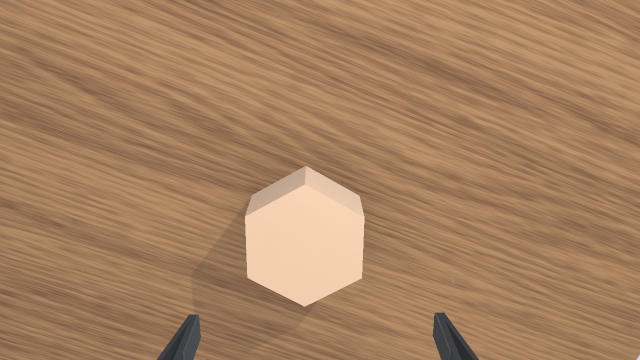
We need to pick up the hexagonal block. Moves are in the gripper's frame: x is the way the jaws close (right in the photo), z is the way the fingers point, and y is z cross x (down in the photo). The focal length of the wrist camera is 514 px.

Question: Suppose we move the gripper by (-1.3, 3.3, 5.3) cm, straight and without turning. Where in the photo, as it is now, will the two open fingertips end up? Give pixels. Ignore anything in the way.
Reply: (201, 318) and (372, 317)

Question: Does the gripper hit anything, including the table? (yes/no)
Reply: no

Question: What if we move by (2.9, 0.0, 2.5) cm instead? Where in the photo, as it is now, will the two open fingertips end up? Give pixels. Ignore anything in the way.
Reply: (294, 284) and (498, 282)

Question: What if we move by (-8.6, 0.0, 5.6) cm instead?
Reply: (21, 248) and (198, 247)
